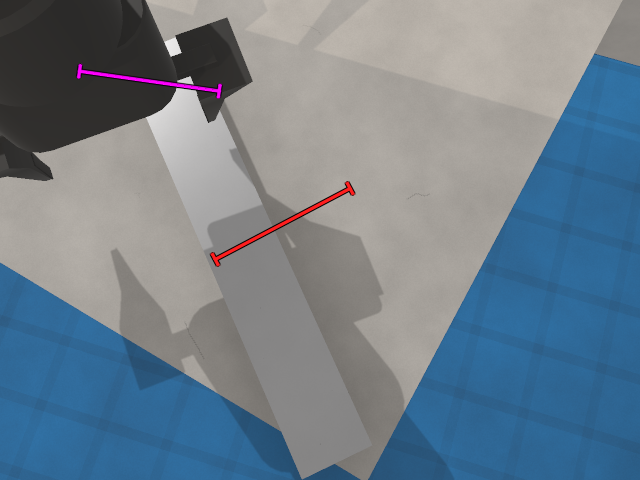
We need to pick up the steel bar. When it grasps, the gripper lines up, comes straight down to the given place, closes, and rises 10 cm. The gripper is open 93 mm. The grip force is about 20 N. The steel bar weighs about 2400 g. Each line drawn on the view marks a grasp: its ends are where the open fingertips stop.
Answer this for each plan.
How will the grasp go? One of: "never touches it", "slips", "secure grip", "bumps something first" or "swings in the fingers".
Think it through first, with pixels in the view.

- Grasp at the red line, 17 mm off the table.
Open fingertips: (215, 259) and (350, 188)
Way in: a finger hits the steel bar at (209, 252).
Answer: bumps something first
